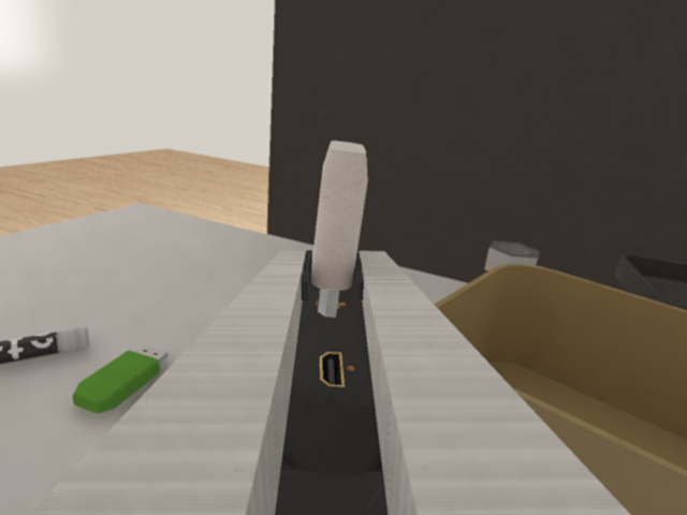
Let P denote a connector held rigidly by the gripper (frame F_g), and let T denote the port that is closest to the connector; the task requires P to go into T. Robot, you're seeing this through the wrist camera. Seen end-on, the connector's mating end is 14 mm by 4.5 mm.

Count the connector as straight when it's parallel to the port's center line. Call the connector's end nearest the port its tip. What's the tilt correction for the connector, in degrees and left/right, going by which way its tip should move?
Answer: 2° right
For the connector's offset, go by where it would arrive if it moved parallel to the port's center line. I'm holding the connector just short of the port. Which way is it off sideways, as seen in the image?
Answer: Left.
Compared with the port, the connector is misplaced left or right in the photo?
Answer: Left
